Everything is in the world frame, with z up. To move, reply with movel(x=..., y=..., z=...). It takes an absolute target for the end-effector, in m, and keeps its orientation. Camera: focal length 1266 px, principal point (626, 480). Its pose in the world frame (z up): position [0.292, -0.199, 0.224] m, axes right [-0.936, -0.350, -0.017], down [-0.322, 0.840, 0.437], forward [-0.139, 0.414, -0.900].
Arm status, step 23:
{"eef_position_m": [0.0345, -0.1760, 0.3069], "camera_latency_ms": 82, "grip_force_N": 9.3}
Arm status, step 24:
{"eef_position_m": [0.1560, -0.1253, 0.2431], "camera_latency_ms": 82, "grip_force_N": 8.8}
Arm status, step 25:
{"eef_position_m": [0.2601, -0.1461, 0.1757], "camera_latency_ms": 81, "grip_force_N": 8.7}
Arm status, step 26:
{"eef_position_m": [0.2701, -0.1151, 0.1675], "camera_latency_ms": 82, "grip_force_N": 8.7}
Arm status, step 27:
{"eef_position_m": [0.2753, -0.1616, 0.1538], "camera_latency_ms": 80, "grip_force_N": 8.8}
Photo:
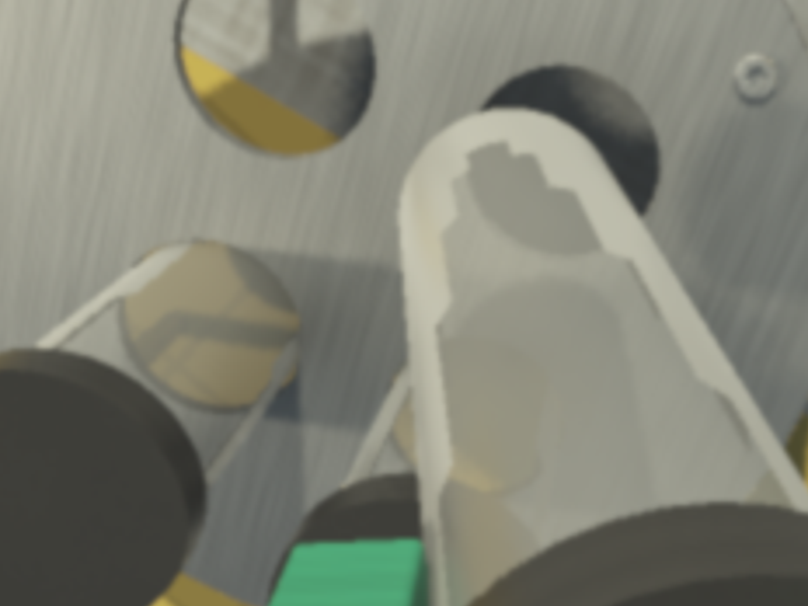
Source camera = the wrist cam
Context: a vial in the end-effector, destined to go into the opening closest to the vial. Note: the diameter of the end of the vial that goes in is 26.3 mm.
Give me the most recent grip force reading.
8.8 N

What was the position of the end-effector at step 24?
[0.1560, -0.1253, 0.2431]

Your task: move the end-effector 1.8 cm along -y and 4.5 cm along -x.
movel(x=0.2303, y=-0.1796, z=0.1538)

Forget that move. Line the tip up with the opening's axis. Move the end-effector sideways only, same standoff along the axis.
movel(x=0.2710, y=-0.1639, z=0.1538)
